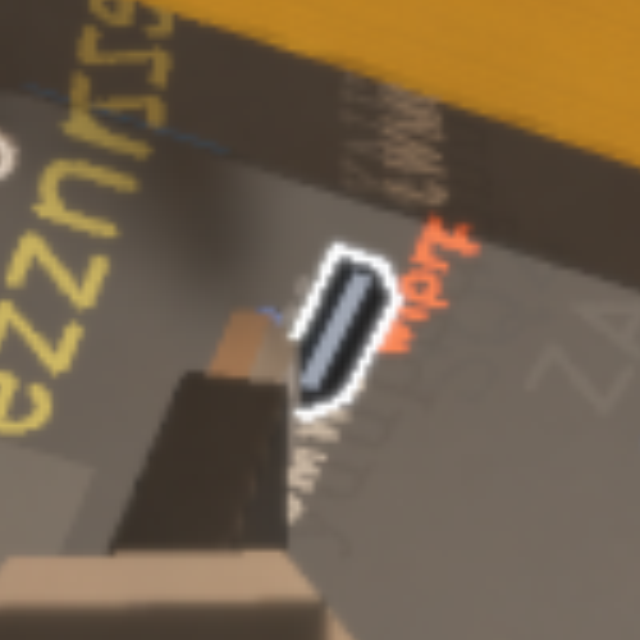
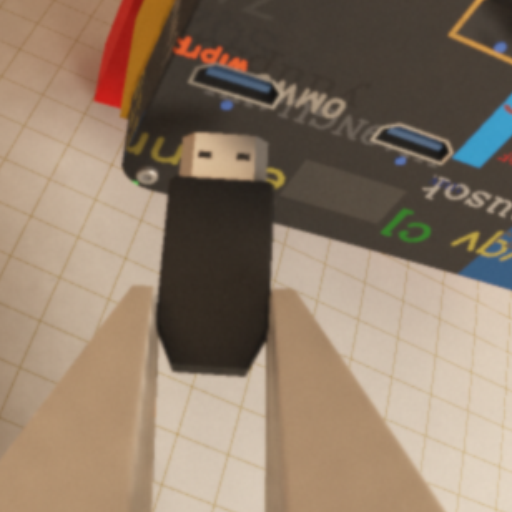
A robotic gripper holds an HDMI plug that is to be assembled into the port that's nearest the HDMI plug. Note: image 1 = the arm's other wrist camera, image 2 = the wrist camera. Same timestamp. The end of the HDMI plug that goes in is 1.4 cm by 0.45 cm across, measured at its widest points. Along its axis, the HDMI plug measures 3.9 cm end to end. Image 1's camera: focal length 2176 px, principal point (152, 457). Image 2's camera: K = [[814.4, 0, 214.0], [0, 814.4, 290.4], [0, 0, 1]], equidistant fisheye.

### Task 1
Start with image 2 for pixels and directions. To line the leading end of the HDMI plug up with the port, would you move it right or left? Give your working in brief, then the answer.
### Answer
Tip at (225, 140), port at (238, 83)
Gap along the axis ≈ 8.5 mm
Pushed straight in, it lands at (227, 103)
Its miss has a component of 10.2 px left
Scale that way ≈ 5.91 px/mm
Offset = 10.2 / 5.91 = 1.7 mm
=> Right
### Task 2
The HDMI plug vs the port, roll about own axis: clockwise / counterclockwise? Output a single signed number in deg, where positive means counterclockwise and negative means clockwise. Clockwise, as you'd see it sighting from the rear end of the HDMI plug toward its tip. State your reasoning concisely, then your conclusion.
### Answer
Across its tip, its midline runs from (183, 137) to (268, 142)
Matched to the port, that would run from (185, 130) to (264, 150)
So it's rolled about 20° counterclockwise
=> 20
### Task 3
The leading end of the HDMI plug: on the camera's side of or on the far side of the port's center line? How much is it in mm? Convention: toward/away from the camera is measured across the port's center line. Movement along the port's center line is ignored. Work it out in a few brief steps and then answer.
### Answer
Image 2: tip at (225, 140), port at (238, 83)
Image 1: tip at (266, 391), port at (334, 338)
Let g be the gap along the axis, d the offset away from image 2's camera, and s the offset to the right in image 2
s ≈ -1.7 mm
In image 2 it looks 9.4 mm out along the axis: 0.7 g + 0.72 d + 0.01 s = 9.4
In image 1 it looks -4.8 mm across the axis (right is positive): -1.0 d - 0.01 s = -4.8
Solving: g = 8.5 mm, d = 4.8 mm
=> Far side, 4.8 mm
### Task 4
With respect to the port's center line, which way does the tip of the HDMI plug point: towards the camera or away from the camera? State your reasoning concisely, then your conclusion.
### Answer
If it were straight, the HDMI plug would be seen about 48° from end-on
It's seen about 59° from end-on
Its rear end leans 59 - 48 = 11° away from the camera, so its tip points towards the camera
=> Towards
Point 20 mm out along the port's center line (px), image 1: (333, 518)
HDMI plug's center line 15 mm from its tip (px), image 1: (216, 526)
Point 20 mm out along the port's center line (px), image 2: (235, 175)
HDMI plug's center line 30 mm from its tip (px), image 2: (213, 312)
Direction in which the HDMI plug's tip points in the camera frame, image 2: [0.07, -0.94, 0.34]
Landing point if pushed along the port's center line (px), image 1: (269, 319)
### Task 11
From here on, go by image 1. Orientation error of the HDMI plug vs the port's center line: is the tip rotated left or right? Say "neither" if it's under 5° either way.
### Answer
Right
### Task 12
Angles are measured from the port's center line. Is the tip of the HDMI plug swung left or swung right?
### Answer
It's swung right.
